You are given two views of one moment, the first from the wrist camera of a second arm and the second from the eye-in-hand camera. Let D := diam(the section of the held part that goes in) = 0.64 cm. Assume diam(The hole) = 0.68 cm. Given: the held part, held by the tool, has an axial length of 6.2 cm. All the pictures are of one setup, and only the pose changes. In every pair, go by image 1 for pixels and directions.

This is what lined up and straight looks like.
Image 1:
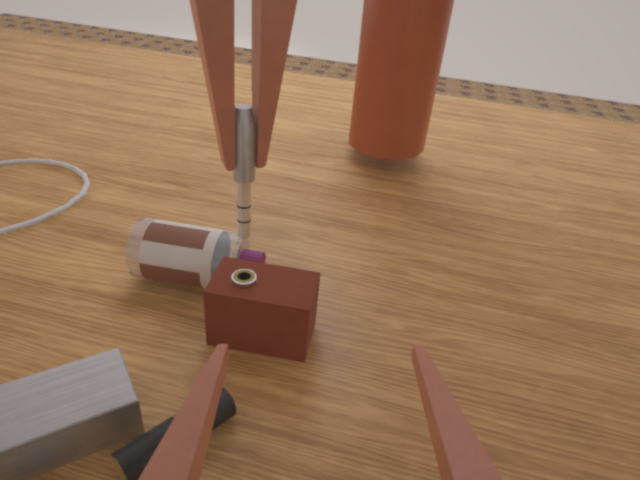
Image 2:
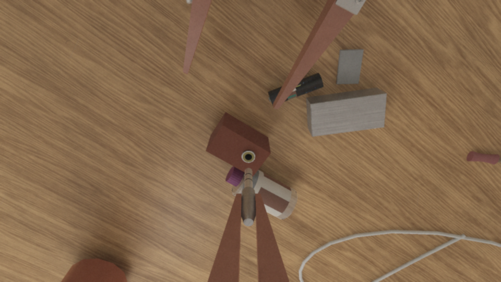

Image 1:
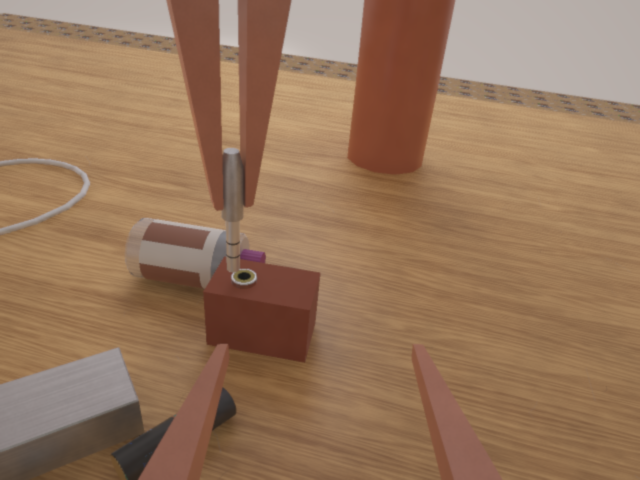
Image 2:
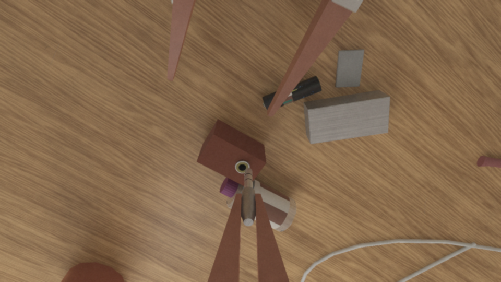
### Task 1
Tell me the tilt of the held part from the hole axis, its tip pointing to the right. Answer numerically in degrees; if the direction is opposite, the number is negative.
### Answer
0

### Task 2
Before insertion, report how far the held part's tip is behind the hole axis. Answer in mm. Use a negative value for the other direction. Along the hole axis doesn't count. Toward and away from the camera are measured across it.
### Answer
-1
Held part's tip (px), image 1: (233, 270)

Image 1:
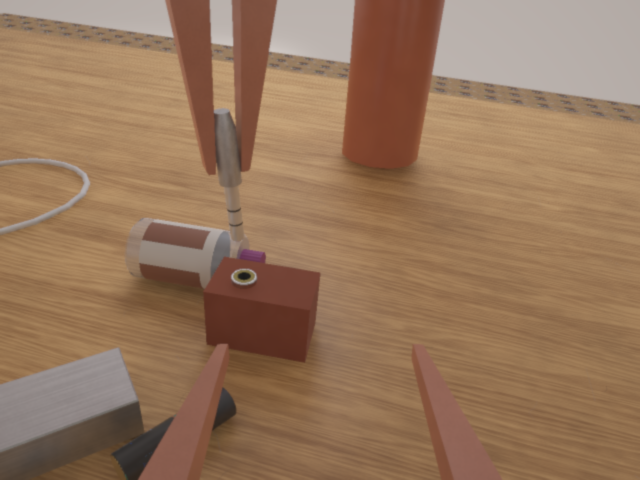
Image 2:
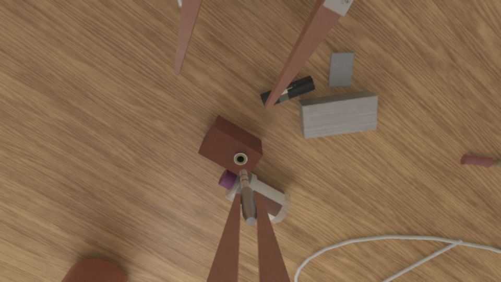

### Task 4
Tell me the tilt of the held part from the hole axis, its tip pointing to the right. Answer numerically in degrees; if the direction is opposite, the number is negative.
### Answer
5

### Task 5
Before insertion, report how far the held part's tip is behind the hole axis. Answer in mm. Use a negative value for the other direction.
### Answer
0
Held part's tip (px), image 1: (237, 239)

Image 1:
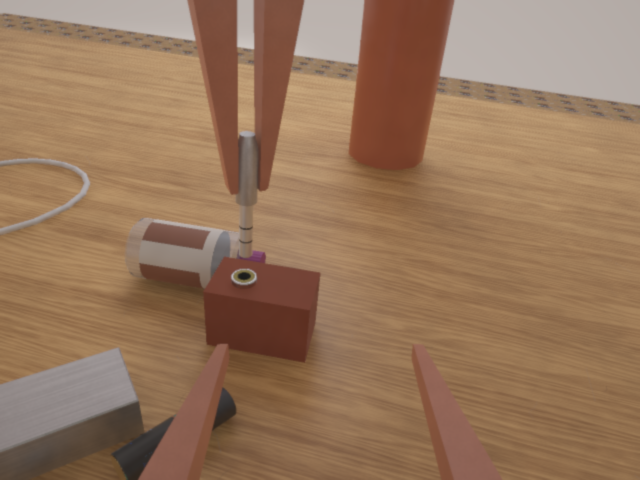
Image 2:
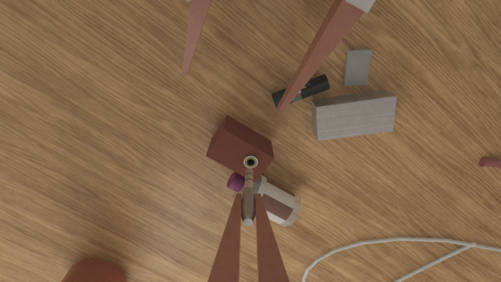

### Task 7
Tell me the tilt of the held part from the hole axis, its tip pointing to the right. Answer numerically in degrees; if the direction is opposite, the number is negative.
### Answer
-1

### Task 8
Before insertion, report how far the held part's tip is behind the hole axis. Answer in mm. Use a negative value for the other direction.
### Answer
2
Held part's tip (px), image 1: (245, 255)
